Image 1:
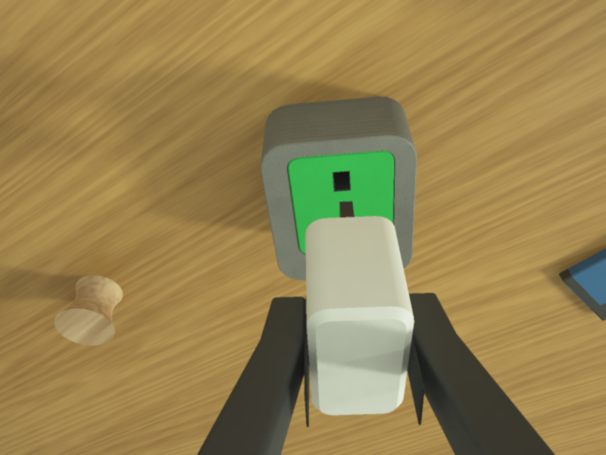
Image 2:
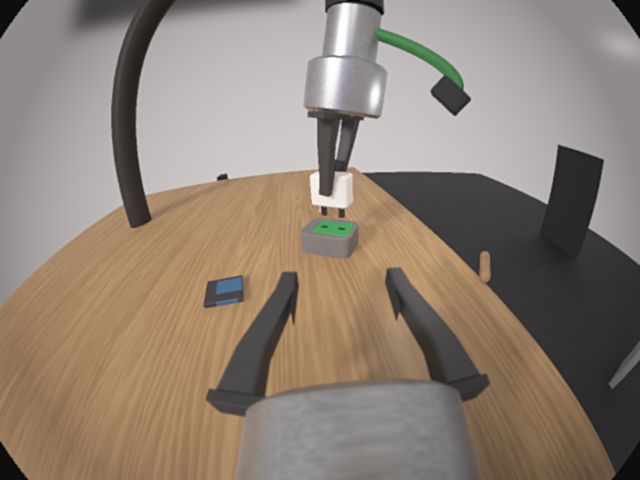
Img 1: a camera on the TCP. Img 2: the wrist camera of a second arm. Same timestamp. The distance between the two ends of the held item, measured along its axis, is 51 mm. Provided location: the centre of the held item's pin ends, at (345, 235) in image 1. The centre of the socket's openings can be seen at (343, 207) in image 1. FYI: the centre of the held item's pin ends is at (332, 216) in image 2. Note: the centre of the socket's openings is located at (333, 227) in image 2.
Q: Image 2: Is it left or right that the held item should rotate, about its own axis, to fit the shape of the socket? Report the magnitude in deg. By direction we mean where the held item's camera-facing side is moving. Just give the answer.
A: 3° right

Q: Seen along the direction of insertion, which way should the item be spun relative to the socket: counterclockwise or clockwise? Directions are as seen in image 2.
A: It should be spun counterclockwise.

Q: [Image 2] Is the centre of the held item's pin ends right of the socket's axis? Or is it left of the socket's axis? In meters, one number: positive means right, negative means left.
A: 0.0003

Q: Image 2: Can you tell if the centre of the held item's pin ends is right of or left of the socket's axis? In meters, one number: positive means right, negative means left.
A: 0.0003
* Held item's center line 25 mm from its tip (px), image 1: (351, 293)
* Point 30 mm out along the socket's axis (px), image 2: (332, 204)
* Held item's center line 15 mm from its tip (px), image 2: (332, 204)
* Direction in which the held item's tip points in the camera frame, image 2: [0.06, 0.88, 0.47]
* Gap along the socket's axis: 0.0146 m
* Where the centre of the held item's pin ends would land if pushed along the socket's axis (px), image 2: (333, 227)
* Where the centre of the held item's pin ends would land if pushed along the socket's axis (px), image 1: (343, 206)
